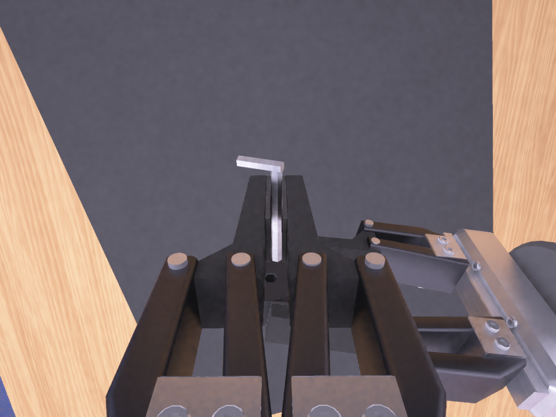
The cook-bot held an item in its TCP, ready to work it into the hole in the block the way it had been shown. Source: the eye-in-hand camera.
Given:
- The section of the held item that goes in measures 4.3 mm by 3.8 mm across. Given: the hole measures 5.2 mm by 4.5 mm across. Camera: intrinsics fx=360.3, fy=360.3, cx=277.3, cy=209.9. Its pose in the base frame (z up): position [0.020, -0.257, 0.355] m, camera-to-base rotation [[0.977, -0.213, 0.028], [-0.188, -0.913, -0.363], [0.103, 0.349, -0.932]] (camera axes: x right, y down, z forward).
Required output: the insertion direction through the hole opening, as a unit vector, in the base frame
[-0.15, -0.95, -0.27]
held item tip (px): [276, 259]
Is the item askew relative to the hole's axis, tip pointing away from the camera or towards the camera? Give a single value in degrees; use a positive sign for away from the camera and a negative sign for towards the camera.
-5.0
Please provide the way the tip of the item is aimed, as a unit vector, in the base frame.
[-0.17, -0.97, -0.18]
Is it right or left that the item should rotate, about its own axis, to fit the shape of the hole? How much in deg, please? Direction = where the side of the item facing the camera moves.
Unclear from this view: probably between 5.0 degrees left and 27.0 degrees right. A closer look or another angle would help.
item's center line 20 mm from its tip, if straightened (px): [276, 220]
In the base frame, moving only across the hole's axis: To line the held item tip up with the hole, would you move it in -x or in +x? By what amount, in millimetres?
2.5 mm -x
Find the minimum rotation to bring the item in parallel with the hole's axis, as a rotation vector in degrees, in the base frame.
[5, -1, 1]
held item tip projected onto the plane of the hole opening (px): [276, 278]
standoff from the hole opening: 11.5 mm
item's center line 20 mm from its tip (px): [276, 218]
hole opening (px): [270, 277]
